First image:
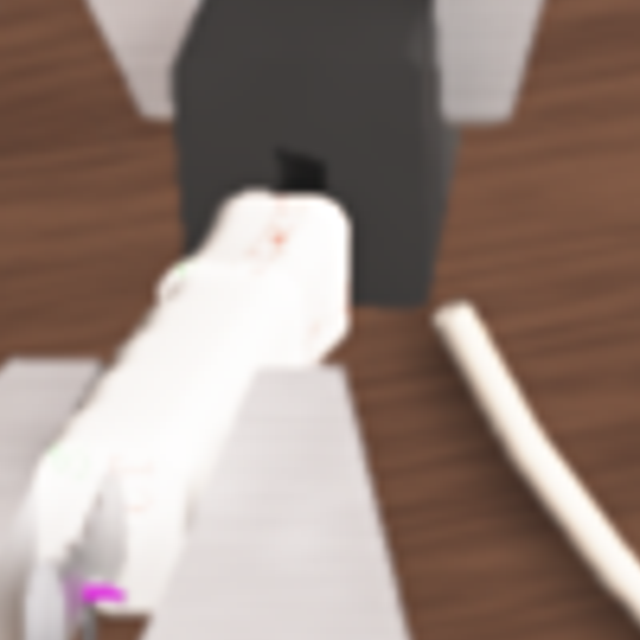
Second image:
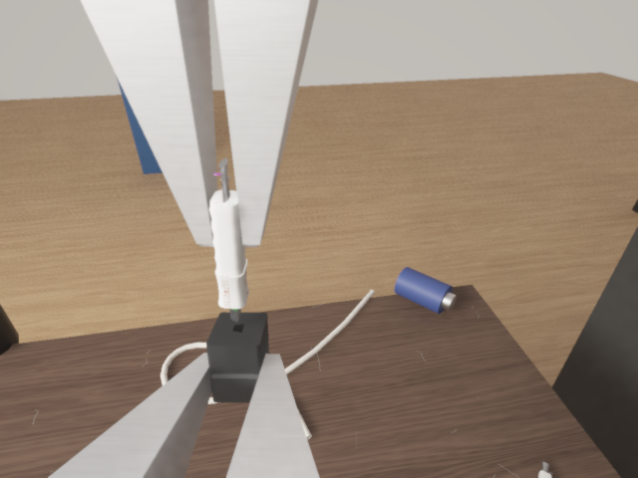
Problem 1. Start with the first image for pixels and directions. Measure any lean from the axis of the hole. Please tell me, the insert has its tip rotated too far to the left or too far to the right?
Too far to the right.
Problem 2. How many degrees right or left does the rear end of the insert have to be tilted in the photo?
7° right.
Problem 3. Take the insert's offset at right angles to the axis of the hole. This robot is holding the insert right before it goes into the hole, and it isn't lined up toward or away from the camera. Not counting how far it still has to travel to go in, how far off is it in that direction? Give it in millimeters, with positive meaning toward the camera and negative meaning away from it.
-1.3 mm
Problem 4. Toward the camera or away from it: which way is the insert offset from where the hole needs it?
Away
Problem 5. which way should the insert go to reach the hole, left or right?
left
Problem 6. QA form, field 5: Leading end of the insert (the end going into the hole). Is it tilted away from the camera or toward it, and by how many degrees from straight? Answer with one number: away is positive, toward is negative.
11°
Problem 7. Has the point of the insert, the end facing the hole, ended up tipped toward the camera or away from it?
Away from it
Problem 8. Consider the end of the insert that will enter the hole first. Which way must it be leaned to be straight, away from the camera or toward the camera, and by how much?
Toward the camera, 11°
